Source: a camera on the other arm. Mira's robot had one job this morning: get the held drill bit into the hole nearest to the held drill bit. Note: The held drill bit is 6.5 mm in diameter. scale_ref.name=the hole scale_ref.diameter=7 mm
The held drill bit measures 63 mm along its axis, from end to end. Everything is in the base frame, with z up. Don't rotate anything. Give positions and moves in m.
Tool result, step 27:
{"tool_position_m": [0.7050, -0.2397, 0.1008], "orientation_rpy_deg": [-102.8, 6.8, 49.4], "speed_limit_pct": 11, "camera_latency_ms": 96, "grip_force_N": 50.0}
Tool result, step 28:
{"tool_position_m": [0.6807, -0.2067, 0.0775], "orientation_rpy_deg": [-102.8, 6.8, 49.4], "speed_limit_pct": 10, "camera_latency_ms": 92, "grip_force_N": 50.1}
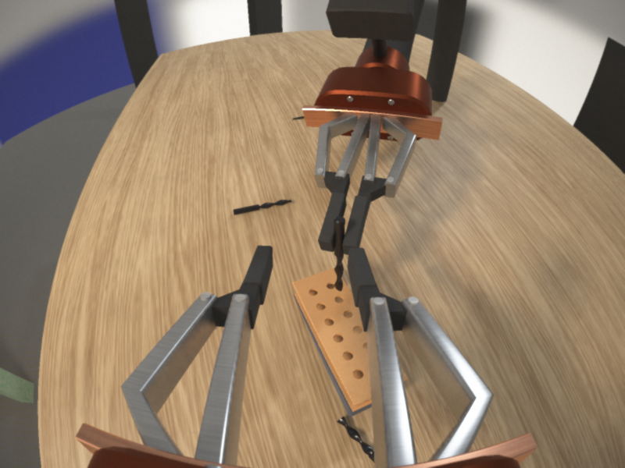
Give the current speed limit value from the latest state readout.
10%
